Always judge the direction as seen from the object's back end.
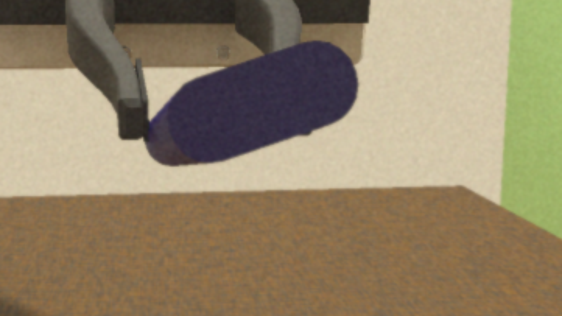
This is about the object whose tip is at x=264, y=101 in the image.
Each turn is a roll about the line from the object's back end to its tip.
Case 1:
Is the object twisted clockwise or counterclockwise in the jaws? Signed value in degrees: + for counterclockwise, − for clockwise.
-17

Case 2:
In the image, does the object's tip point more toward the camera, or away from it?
Toward
